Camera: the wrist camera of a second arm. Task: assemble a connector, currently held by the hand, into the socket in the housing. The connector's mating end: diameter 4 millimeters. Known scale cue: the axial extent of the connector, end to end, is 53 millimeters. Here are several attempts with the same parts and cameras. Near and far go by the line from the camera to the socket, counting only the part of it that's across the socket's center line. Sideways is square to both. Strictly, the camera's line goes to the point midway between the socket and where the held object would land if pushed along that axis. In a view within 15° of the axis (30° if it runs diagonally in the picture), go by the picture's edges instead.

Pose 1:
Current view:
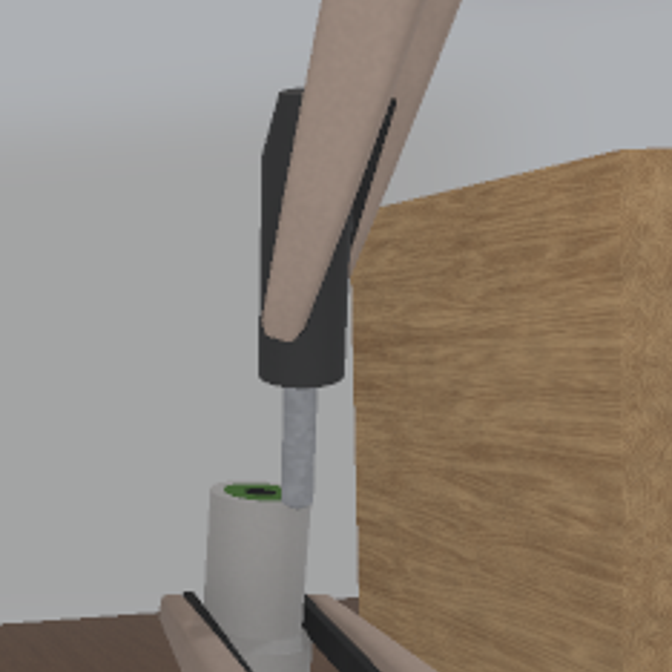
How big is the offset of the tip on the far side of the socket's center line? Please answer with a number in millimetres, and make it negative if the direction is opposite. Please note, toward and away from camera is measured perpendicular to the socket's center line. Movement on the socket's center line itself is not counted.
-7
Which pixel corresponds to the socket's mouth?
(260, 492)

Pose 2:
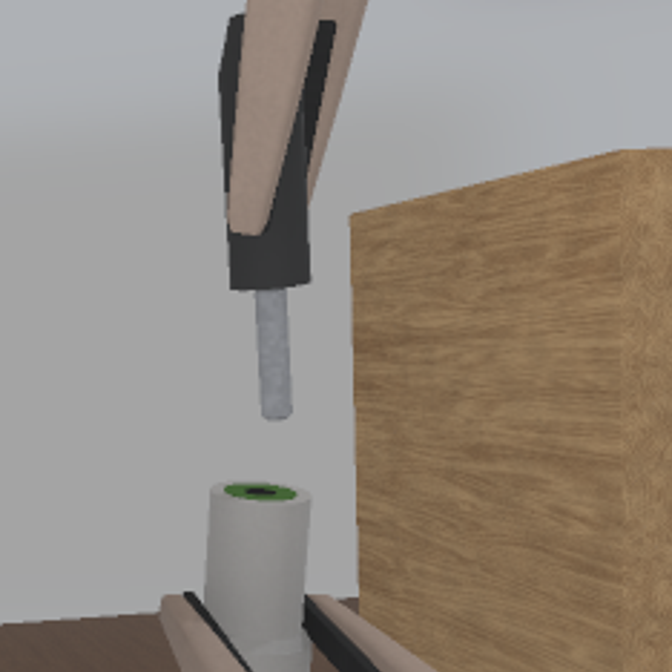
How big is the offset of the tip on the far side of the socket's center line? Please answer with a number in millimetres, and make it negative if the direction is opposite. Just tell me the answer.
0
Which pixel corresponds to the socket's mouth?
(260, 492)

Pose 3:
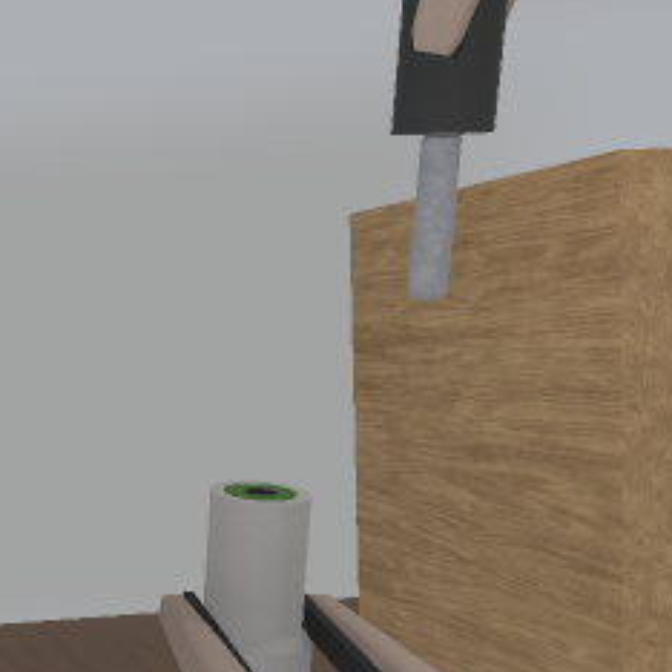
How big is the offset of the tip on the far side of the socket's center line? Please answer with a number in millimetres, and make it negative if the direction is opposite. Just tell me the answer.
-20
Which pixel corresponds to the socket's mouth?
(260, 492)
